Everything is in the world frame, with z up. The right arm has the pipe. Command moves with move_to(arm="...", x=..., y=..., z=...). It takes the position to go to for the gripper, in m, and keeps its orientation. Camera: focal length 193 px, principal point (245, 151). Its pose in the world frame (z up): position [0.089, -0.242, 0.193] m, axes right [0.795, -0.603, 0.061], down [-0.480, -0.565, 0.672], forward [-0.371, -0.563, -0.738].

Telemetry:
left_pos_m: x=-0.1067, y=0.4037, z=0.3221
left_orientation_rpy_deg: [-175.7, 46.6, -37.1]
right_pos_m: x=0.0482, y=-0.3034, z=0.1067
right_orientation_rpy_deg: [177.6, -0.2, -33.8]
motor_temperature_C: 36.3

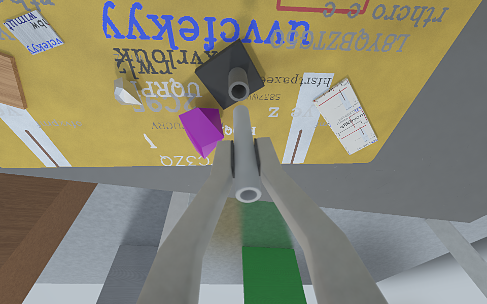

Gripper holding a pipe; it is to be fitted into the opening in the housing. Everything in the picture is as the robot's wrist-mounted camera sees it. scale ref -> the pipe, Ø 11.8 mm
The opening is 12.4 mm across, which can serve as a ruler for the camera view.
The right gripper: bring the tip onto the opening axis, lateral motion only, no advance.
move_to(arm="right", x=0.0510, y=-0.2988, z=0.1067)

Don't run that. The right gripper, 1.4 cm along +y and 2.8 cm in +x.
move_to(arm="right", x=0.0762, y=-0.2894, z=0.1067)
